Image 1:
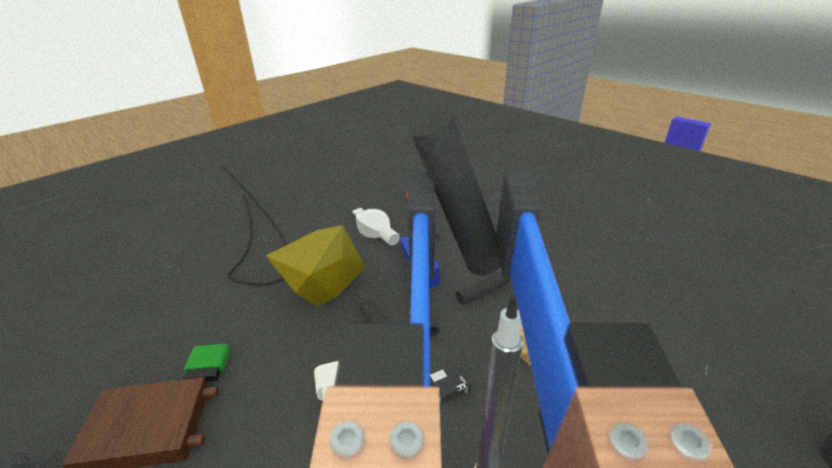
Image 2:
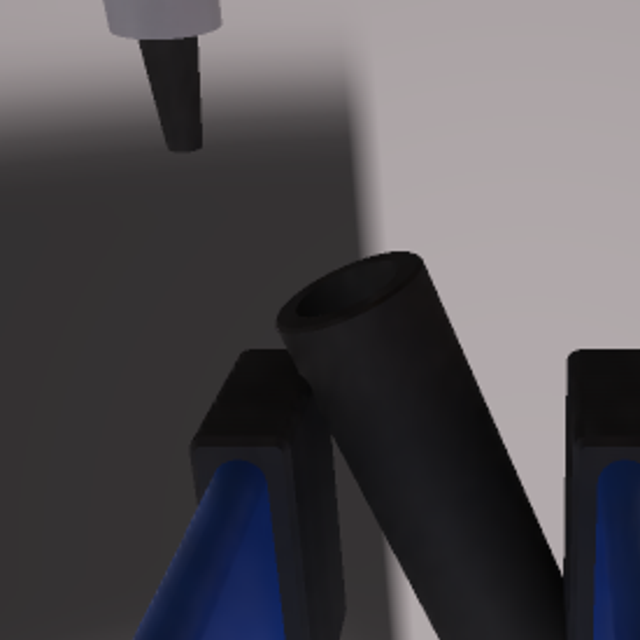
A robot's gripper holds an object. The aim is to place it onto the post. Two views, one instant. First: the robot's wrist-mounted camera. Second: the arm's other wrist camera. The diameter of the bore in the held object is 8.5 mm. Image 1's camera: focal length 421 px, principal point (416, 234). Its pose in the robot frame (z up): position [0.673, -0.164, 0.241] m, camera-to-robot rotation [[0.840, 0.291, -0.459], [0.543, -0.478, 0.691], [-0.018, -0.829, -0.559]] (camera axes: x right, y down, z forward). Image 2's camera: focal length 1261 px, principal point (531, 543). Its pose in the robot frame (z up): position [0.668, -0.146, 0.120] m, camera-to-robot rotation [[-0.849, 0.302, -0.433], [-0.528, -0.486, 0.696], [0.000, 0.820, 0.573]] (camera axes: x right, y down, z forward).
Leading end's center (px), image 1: (486, 262)
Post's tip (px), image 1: (513, 297)
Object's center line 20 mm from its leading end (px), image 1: (466, 213)
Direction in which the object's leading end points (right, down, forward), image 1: [0.37, 0.75, 0.54]
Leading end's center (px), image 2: (347, 288)
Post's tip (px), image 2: (185, 147)
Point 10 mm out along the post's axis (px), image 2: (207, 286)
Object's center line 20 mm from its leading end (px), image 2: (450, 502)
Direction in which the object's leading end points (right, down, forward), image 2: [-0.35, -0.79, -0.51]
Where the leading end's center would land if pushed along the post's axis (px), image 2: (332, 130)
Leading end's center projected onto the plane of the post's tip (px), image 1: (483, 290)

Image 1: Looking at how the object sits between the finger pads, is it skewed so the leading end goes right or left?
Right

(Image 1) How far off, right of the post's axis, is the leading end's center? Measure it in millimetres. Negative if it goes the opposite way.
-10.0

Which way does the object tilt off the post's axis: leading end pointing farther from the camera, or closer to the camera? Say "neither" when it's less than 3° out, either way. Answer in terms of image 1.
Farther

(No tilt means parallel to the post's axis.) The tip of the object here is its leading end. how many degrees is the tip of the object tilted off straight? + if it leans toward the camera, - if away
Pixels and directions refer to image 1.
-7°

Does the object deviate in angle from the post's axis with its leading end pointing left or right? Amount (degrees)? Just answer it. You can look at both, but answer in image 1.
20° right

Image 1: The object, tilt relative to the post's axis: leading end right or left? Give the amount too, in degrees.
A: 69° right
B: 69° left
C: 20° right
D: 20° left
C

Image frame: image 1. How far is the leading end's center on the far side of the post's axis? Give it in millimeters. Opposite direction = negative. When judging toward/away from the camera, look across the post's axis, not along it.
1.5
